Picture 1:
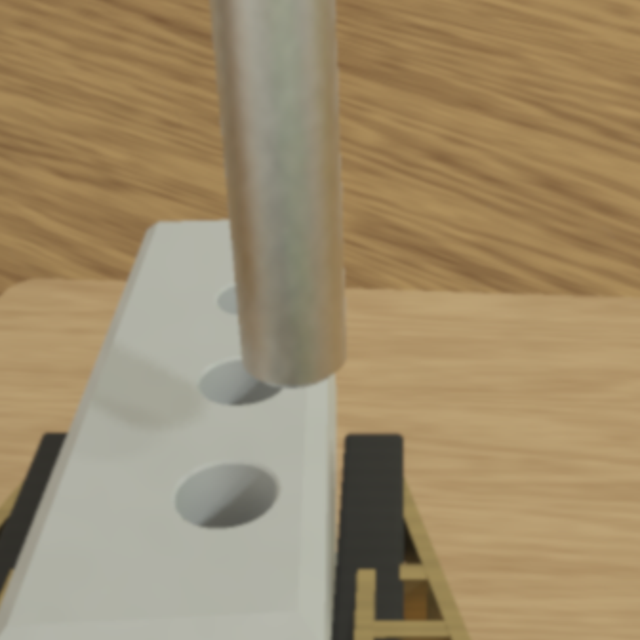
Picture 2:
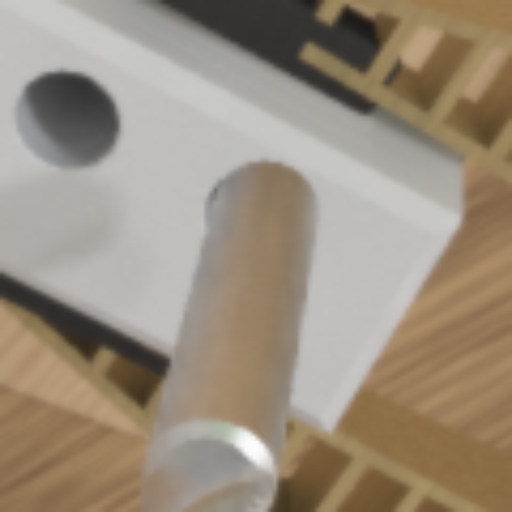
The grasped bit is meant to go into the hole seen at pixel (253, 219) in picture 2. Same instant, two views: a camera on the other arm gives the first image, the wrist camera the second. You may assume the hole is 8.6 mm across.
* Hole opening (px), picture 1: (226, 492)
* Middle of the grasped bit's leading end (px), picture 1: (295, 365)
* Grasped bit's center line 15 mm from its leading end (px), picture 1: (284, 192)
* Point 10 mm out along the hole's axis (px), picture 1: (215, 393)
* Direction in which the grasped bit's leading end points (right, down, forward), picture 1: [0.00, 0.88, 0.47]
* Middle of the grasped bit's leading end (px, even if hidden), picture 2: (267, 206)
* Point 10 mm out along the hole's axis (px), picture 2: (243, 265)
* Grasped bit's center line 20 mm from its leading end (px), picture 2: (245, 311)
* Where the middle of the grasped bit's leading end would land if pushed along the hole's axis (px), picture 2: (279, 153)
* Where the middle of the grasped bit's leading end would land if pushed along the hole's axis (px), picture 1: (302, 482)

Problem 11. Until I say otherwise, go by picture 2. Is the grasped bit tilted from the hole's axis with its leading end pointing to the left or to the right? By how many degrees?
0°

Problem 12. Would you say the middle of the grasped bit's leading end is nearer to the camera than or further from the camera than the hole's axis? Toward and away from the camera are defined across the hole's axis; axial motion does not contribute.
Nearer

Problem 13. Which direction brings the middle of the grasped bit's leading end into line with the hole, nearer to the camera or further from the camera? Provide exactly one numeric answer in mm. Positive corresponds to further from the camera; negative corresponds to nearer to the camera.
6.4
